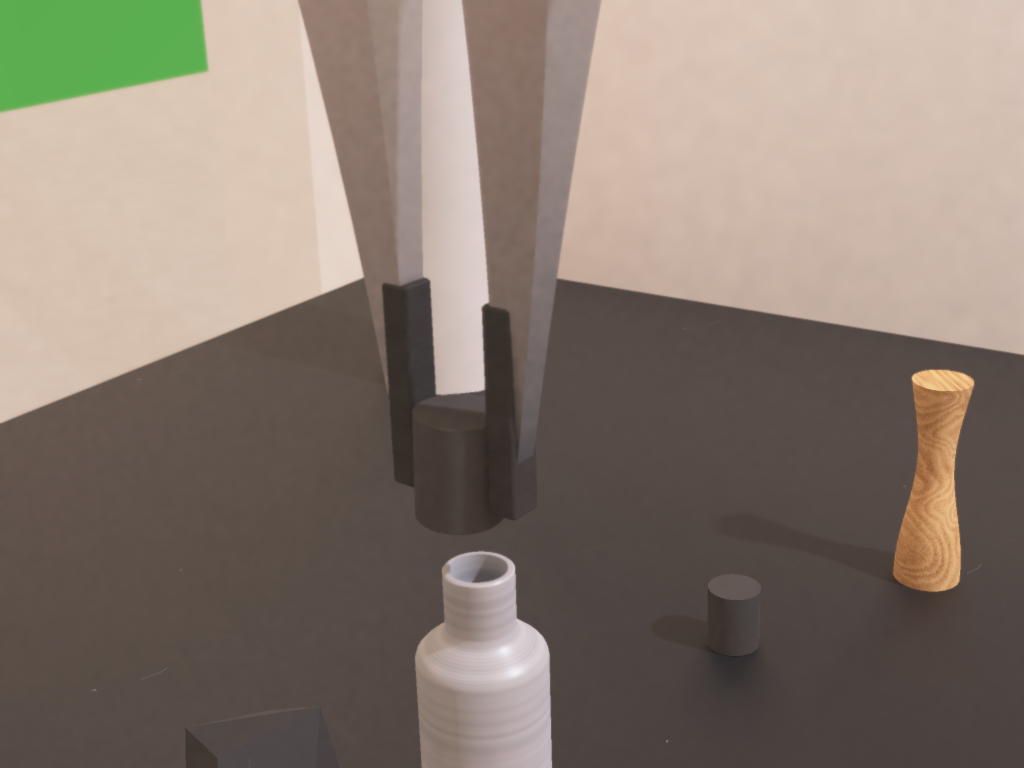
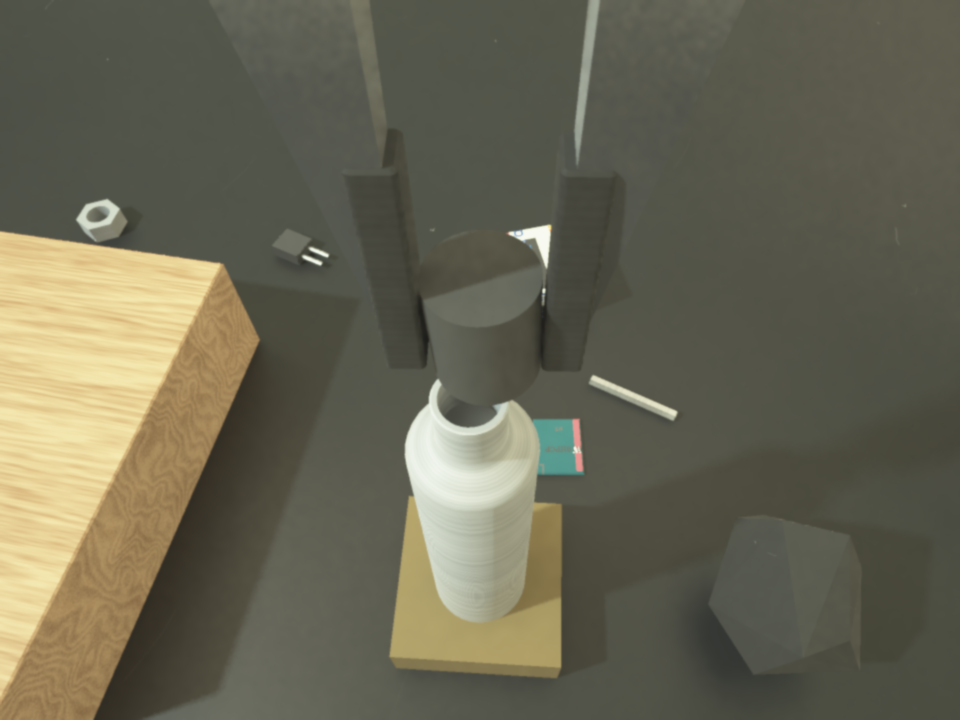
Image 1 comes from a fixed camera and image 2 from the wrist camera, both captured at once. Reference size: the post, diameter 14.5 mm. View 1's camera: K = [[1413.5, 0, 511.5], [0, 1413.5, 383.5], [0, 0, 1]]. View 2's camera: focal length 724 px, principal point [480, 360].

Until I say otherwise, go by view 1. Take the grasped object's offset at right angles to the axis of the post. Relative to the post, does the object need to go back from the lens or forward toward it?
Forward toward the lens, 1.6 mm.

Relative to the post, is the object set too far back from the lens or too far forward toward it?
Too far back from the lens, 1.6 mm.

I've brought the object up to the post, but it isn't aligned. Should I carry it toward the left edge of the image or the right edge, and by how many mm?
The right edge, 3.1 mm

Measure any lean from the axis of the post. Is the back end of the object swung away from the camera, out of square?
No

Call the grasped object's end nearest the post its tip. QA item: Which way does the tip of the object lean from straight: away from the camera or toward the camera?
The tip leans 2° away from the camera.
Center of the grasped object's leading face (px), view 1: [460, 513]
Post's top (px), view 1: [478, 568]
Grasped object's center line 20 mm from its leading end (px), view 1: [459, 420]
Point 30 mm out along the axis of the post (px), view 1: [472, 428]
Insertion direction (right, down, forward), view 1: [0.03, 0.93, 0.36]
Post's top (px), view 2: [469, 398]
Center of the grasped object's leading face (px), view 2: [487, 360]
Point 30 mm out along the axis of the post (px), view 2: [463, 295]
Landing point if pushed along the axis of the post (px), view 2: [488, 394]
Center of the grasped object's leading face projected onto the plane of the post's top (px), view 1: [462, 565]

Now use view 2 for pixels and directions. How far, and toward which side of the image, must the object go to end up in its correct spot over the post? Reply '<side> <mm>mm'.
left 3.4mm

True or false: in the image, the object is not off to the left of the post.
True
